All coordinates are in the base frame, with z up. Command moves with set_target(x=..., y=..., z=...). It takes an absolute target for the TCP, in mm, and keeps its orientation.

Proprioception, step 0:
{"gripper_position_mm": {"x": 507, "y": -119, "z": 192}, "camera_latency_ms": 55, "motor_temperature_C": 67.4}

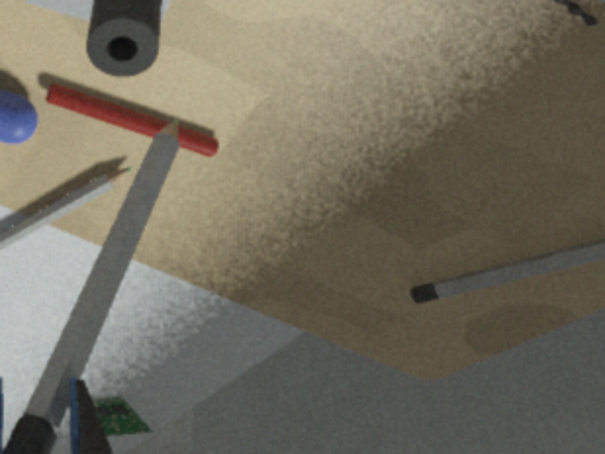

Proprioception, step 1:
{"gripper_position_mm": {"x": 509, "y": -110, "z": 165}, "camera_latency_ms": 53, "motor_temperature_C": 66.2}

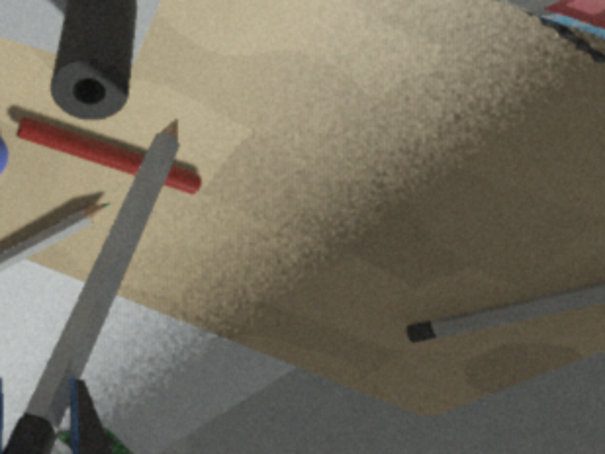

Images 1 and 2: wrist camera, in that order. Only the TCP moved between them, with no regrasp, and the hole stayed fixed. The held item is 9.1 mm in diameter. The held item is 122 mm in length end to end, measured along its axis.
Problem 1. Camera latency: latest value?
53 ms
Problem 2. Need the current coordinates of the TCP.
{"x": 509, "y": -110, "z": 165}
